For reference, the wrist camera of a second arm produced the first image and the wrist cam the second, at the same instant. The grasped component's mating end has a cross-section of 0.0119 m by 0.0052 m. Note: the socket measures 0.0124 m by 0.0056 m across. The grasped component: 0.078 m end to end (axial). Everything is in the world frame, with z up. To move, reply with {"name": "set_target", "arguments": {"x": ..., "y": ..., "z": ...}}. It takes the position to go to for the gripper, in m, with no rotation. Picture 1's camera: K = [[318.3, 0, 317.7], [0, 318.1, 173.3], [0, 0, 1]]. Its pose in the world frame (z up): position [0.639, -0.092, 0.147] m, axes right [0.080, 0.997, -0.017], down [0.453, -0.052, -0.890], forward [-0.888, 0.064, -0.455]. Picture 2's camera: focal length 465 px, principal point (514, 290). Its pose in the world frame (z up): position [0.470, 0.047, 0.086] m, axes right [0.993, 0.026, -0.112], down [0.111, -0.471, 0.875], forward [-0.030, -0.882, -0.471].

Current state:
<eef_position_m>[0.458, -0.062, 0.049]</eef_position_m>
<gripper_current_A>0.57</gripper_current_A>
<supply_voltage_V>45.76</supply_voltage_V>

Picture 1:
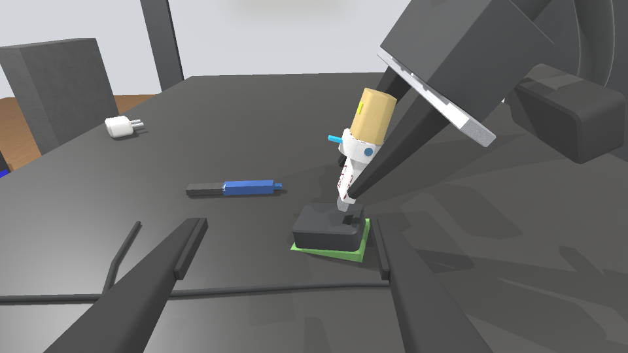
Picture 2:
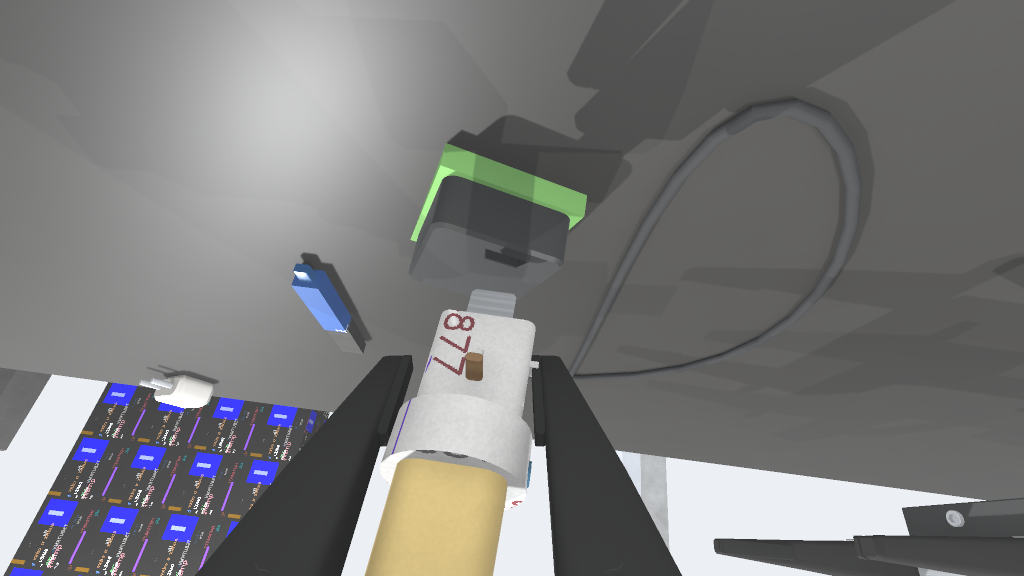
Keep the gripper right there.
{"name": "set_target", "arguments": {"x": 0.458, "y": -0.062, "z": 0.049}}
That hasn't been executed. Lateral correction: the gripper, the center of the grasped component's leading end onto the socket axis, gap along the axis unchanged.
{"name": "set_target", "arguments": {"x": 0.459, "y": -0.059, "z": 0.050}}
